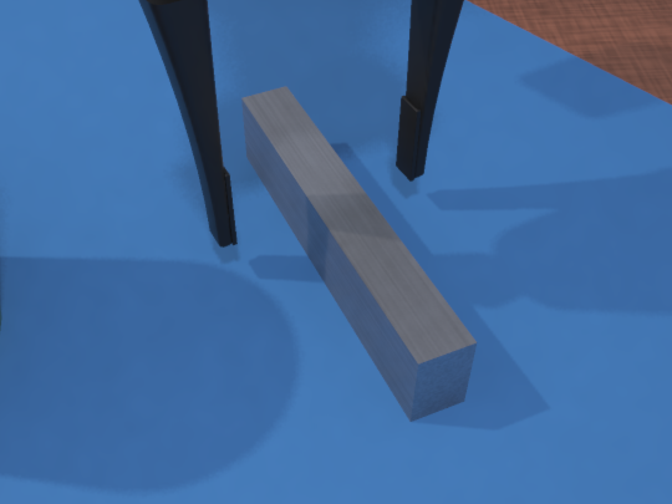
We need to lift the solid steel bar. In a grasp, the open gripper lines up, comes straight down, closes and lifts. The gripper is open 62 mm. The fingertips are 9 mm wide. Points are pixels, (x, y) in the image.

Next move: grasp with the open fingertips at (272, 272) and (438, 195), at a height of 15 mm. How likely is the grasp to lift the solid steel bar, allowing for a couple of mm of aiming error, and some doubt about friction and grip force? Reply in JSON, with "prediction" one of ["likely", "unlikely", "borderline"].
{"prediction": "likely"}
